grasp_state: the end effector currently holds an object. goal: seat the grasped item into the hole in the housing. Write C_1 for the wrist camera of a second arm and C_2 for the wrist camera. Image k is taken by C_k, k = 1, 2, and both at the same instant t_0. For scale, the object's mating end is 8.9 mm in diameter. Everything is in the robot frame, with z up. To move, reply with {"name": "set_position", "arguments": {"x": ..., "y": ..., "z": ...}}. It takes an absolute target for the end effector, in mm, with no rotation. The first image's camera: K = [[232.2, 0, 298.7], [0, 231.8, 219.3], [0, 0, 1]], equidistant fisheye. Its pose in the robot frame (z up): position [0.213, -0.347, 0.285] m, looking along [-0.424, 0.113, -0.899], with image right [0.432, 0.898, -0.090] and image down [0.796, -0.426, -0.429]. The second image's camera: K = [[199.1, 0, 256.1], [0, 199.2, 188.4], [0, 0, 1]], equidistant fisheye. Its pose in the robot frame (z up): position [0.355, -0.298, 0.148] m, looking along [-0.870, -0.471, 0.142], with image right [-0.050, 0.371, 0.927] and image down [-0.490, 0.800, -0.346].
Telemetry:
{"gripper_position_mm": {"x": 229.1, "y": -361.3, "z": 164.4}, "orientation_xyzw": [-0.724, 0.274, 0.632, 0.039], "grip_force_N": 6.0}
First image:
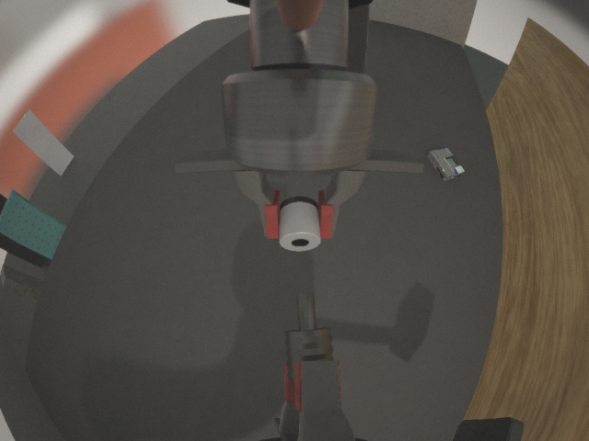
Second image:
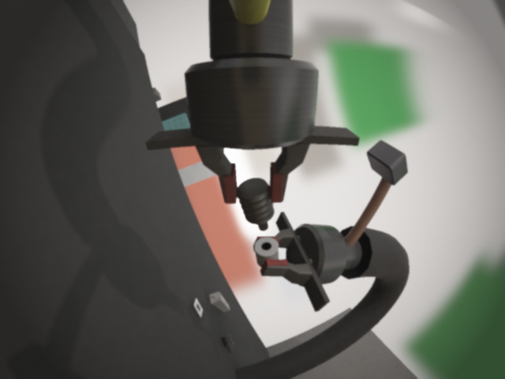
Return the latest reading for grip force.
6.0 N
